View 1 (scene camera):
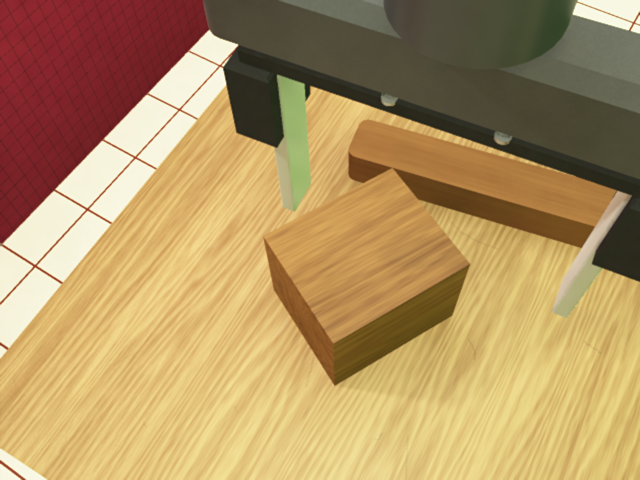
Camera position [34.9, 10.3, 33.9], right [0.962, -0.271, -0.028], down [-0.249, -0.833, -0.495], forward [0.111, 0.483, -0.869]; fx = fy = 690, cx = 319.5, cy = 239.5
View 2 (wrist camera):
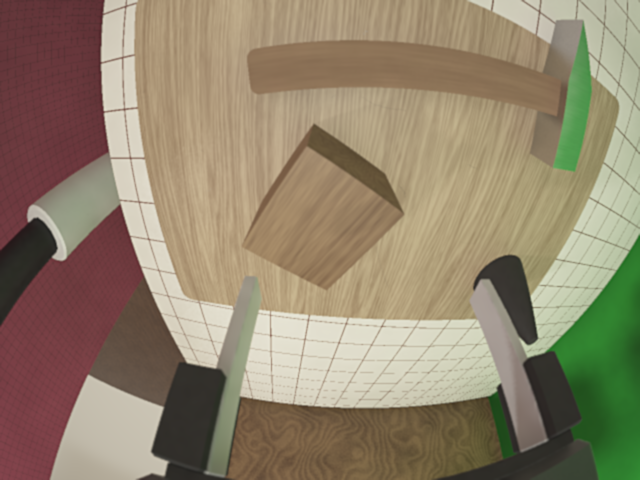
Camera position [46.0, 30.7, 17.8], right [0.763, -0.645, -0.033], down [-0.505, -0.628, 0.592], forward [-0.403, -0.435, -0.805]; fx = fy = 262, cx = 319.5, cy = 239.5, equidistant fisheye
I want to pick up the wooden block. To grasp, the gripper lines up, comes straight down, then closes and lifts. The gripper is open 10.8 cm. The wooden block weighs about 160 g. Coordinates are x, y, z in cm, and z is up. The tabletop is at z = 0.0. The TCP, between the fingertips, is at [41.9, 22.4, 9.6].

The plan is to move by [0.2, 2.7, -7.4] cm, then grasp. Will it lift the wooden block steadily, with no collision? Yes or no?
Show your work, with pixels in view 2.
Open fingertips: [256, 180] and [418, 186]
Their height above the table: 2.2 cm
Way in: clear.
The fingers overlap it by 3.7 cm from their tips.
Width at the pads: 7.9 cm
Once gripped, the pads press on it about 15° from head-on.
Weight: about 160 g
Center of mass: [320, 205], 1.7 cm horizontally from the middle of where it's gripped
The pads can hold that.
Answer: Yes

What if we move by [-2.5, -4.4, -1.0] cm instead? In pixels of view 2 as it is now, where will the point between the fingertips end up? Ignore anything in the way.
[376, 331]

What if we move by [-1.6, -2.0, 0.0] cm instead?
[369, 324]
